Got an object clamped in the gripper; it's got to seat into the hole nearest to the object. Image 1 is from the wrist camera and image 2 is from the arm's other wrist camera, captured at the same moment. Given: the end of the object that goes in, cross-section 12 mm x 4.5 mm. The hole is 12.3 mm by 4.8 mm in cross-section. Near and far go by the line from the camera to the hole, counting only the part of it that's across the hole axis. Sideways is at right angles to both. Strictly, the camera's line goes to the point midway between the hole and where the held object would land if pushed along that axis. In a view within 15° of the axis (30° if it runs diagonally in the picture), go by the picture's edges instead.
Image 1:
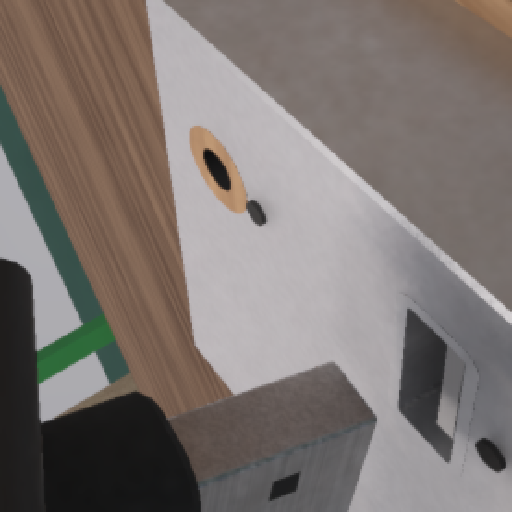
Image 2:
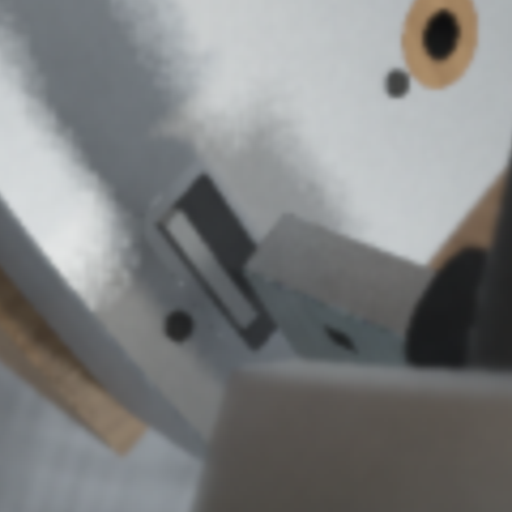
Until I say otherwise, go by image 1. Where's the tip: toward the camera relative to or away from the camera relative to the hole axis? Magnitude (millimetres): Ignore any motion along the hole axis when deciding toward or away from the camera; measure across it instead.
0.0 mm
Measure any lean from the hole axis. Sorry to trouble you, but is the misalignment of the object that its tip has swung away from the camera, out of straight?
Yes
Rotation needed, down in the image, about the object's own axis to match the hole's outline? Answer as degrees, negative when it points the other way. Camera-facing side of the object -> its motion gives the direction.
+1
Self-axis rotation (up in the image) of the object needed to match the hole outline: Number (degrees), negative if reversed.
-1
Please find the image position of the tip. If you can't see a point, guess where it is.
(339, 448)
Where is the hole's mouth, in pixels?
(429, 388)
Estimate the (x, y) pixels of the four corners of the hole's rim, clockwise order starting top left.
(407, 304), (467, 362), (450, 465), (398, 409)
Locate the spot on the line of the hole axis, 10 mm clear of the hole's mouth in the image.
(300, 471)
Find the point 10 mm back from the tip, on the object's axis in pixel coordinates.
(193, 503)
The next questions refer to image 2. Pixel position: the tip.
(298, 300)
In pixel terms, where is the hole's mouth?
(229, 266)
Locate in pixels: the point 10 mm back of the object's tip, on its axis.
(439, 359)
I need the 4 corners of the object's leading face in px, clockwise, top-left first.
(283, 208), (350, 328), (313, 384), (238, 268)
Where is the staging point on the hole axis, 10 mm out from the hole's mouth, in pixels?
(330, 313)
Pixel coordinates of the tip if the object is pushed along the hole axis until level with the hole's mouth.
(228, 267)
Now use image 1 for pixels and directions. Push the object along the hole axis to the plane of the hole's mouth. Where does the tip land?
(431, 389)
